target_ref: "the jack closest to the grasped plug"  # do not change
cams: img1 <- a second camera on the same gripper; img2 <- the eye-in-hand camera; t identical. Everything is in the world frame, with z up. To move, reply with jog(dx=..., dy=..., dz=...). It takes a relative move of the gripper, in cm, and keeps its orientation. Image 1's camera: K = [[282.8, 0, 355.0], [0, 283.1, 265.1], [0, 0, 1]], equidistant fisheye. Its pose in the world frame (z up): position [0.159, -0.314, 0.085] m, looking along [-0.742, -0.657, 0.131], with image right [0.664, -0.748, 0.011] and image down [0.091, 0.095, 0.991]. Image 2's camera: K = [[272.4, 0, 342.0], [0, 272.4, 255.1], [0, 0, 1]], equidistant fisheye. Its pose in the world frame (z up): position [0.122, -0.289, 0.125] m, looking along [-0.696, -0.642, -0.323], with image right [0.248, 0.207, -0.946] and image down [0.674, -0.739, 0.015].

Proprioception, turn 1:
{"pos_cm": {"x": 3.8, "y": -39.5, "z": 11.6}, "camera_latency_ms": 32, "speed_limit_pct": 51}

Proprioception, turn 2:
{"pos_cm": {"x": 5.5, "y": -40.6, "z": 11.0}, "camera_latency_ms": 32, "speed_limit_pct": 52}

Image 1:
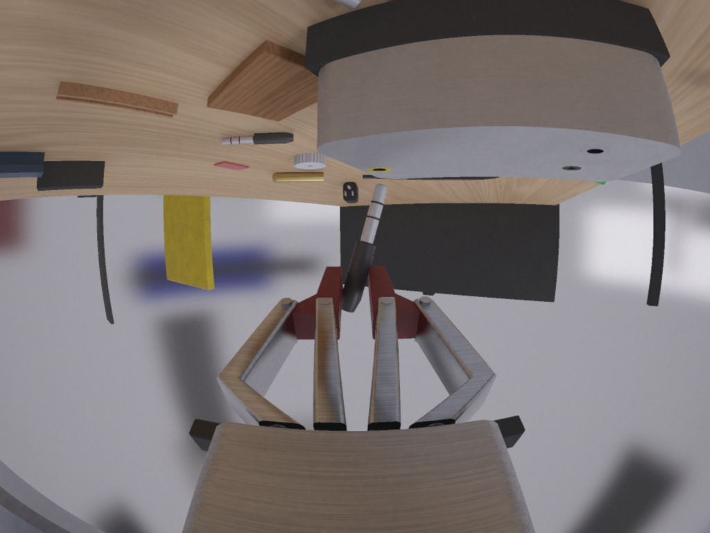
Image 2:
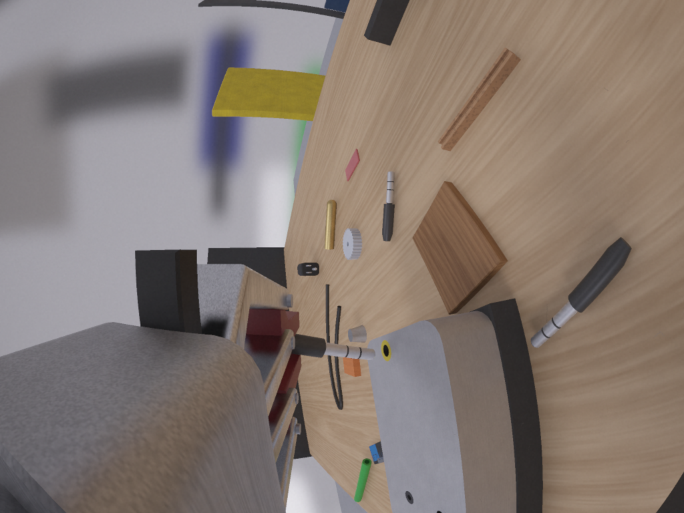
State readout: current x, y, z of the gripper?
{"x": 5.5, "y": -40.6, "z": 11.0}
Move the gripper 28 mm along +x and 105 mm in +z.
jog(dx=2.8, dy=0.0, dz=10.5)
